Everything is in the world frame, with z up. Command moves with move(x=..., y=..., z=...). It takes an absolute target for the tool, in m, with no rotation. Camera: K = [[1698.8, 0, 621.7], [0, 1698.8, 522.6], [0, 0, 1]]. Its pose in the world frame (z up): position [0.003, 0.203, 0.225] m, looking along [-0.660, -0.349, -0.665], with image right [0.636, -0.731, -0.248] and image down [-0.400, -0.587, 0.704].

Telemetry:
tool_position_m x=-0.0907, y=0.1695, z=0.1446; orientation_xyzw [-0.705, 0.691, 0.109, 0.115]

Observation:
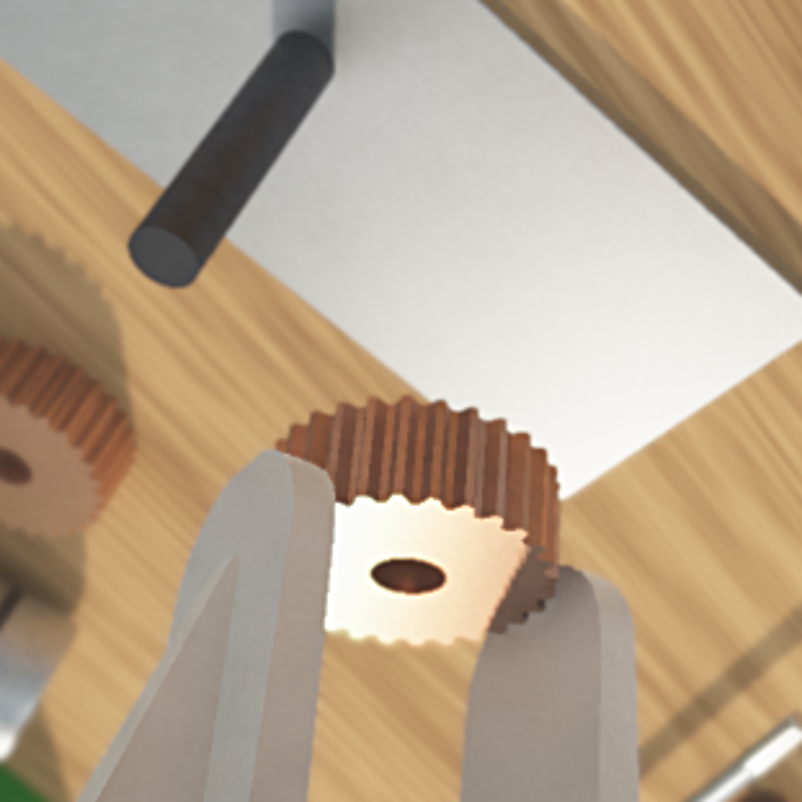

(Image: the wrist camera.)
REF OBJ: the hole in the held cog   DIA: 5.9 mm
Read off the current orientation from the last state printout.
[-0.705, 0.691, 0.109, 0.115]
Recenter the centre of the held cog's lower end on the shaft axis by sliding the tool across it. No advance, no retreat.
move(x=-0.0925, y=0.1939, z=0.1446)
